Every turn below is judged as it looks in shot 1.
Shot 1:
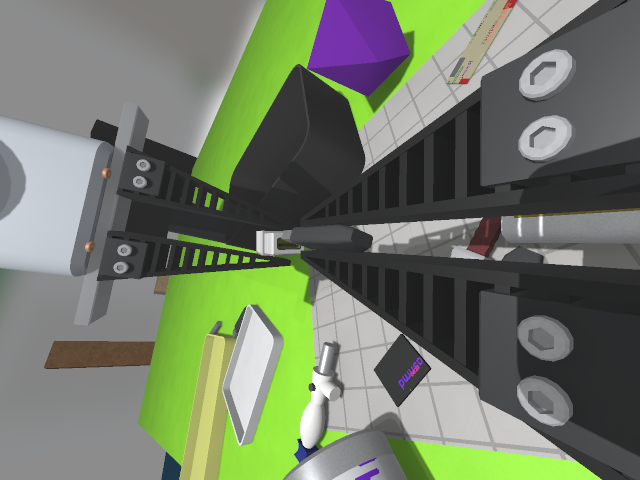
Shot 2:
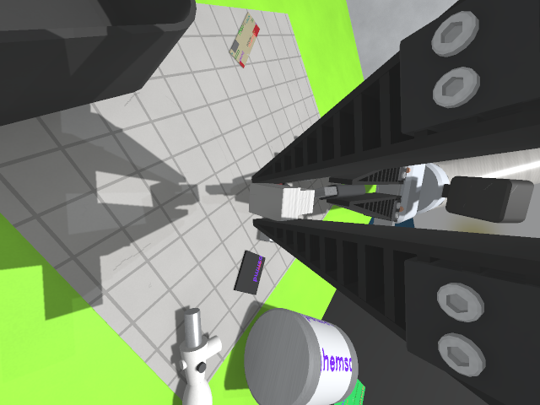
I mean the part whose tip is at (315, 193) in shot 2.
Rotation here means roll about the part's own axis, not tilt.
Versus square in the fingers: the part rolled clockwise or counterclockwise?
Clockwise
